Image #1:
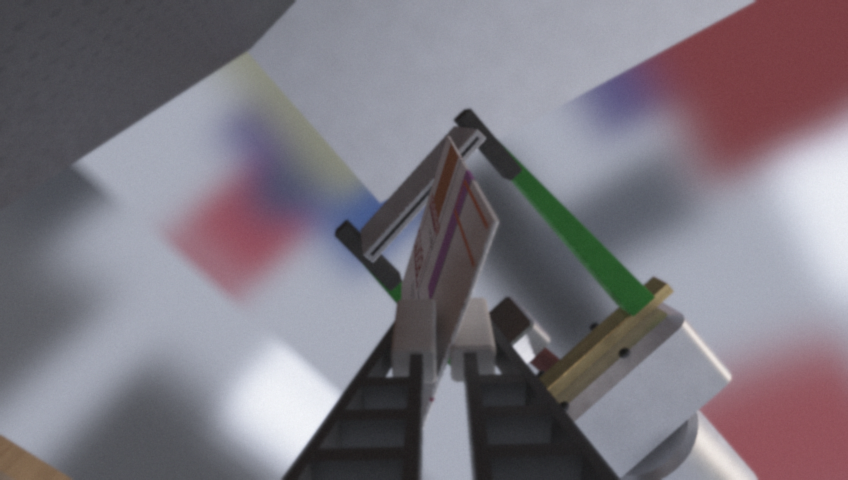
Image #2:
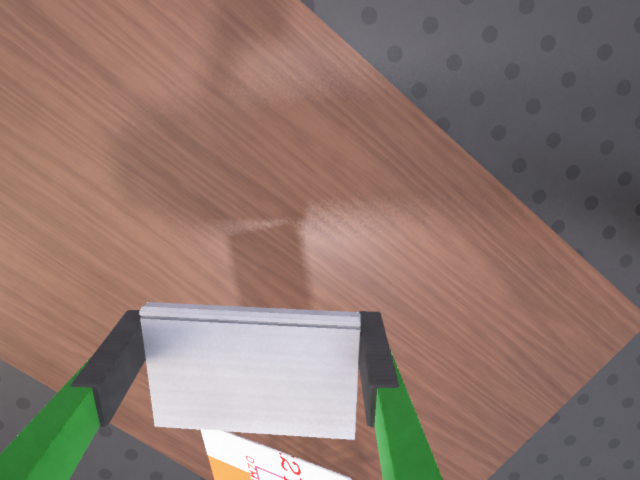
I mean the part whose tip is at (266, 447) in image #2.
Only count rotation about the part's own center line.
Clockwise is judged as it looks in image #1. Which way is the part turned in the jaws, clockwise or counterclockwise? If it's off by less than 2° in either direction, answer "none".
clockwise

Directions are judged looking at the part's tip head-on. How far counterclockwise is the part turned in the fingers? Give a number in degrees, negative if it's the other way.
19
